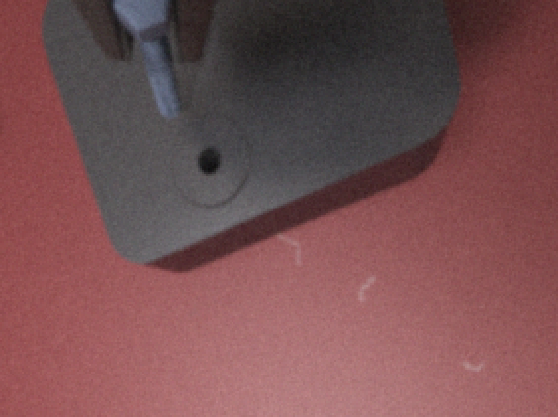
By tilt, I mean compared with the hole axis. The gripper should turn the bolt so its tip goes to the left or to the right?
So the tip goes to the right.
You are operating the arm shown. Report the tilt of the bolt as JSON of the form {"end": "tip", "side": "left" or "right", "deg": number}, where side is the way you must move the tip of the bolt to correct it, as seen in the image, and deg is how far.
{"end": "tip", "side": "right", "deg": 18}
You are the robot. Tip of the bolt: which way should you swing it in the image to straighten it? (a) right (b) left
a
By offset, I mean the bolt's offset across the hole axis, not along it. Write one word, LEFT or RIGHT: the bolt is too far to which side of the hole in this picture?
LEFT
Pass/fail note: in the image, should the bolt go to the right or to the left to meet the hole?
To the right
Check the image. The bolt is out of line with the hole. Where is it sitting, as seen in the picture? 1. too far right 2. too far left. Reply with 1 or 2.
2
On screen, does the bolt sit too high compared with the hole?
Yes
